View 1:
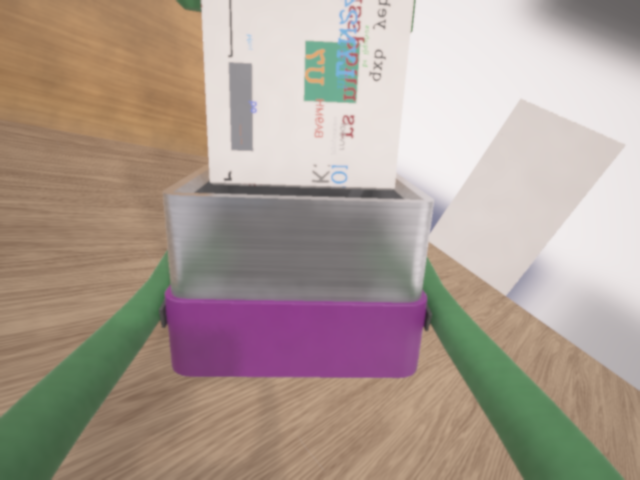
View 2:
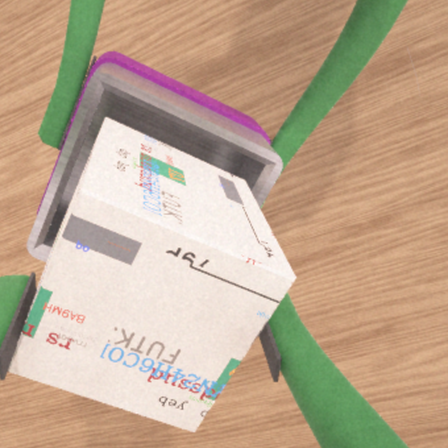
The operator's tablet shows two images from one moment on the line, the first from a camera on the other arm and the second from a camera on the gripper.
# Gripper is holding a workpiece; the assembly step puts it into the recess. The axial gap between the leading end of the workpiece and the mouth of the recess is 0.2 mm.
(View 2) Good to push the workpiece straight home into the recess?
Yes. It's lined up and straight, so push it straight in.
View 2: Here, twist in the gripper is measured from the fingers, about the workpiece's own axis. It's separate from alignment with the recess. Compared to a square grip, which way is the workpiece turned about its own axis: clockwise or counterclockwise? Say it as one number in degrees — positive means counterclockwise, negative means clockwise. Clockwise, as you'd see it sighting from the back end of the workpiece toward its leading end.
-23.1
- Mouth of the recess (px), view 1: [301, 175]
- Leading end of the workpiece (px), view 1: [303, 173]
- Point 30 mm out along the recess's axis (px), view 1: [304, 62]
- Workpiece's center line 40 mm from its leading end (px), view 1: [307, 21]
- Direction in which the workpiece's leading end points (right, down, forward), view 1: [-0.04, 0.95, 0.32]
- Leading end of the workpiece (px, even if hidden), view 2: [145, 214]
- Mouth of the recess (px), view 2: [151, 207]
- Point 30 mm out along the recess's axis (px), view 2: [152, 251]
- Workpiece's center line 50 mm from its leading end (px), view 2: [145, 300]
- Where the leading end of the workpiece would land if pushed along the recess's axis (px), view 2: [145, 214]
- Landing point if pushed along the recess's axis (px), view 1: [303, 174]
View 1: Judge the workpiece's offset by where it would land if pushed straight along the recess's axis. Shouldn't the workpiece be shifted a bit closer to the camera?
Yes
